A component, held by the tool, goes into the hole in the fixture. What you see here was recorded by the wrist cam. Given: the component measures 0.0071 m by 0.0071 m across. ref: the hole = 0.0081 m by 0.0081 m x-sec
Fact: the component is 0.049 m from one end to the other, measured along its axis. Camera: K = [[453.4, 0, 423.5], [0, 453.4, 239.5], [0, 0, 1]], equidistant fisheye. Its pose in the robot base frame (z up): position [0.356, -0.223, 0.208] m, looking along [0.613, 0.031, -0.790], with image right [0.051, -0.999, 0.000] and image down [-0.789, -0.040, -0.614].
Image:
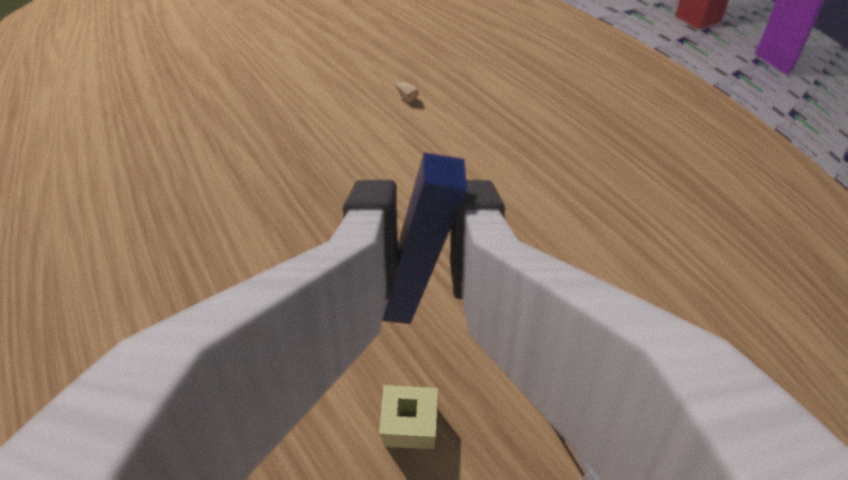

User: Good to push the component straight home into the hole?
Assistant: Not yet. Tilt the component's back end 12° left and 2° farther from the camera, pivoting on its tip. Twist it 3° clockwise, as seen from its back end. Then push it straight in.
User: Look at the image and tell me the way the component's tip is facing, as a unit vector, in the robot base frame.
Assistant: [0.01, 0.21, -0.98]
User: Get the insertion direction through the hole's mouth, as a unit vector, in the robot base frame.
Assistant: [0.00, 0.00, -1.00]
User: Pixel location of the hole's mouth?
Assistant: (407, 407)
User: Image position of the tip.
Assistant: (396, 310)
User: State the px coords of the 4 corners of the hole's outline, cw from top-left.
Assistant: (397, 398), (417, 399), (416, 417), (396, 416)
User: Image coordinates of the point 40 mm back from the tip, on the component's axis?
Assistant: (433, 204)
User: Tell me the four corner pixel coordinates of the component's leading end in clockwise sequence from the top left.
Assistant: (383, 296), (411, 299), (410, 324), (381, 321)
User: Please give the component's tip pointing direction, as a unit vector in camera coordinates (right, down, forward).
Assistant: [-0.21, 0.59, 0.78]
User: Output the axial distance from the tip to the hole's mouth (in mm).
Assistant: 83.4 mm
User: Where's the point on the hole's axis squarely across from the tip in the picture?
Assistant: (396, 310)
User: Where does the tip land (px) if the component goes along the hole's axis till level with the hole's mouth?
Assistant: (407, 407)
